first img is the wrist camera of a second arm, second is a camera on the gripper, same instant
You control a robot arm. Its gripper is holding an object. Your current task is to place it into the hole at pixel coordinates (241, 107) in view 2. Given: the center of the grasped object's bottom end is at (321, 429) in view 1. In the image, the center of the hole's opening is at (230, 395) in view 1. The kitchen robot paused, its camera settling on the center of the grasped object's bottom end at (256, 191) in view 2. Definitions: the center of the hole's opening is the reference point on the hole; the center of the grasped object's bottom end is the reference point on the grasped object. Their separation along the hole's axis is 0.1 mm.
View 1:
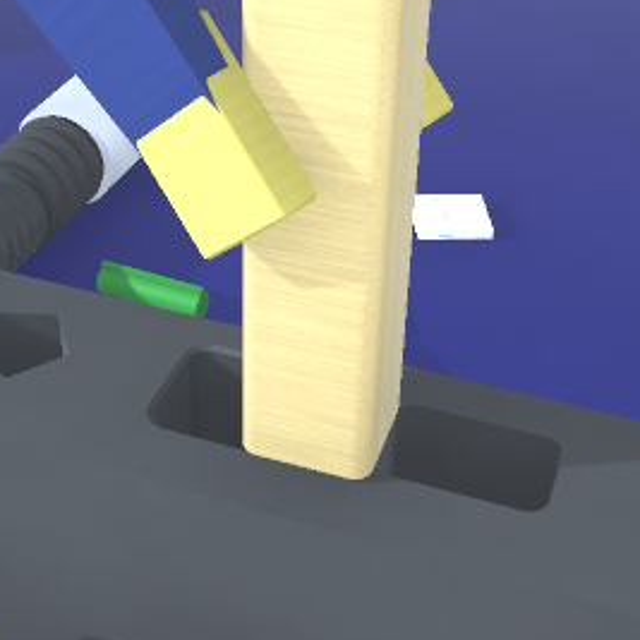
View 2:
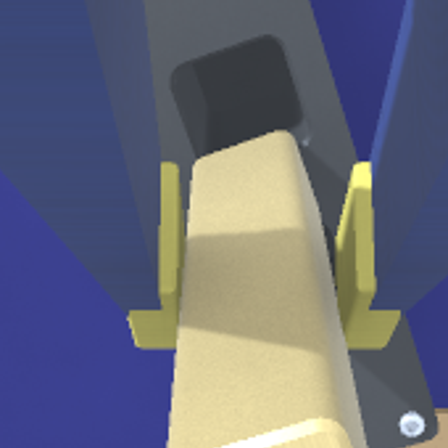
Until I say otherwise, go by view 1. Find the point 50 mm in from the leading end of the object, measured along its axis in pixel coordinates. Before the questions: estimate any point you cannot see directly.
(332, 156)
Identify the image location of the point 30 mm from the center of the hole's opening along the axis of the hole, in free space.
(229, 243)
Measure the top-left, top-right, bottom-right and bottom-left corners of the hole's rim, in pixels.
(195, 343), (313, 372), (269, 453), (144, 419)
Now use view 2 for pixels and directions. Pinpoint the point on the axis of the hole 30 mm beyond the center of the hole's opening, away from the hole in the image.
(243, 155)
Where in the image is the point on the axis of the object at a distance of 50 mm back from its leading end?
(263, 298)
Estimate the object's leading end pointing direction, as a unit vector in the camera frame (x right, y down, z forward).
[0.00, -0.44, 0.90]
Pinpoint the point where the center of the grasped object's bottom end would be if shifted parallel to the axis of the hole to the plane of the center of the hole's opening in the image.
(256, 191)
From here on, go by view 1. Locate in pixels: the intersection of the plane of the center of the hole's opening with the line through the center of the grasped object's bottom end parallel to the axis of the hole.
(321, 429)
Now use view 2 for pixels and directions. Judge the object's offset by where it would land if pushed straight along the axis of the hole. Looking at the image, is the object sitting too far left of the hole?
No
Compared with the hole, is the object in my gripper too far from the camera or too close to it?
It's too far from the camera.
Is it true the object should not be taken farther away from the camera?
Yes
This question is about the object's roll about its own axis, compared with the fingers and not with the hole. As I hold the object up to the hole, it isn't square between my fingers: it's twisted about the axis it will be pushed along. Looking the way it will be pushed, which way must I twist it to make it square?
Clockwise
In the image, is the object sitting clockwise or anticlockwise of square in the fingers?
anticlockwise
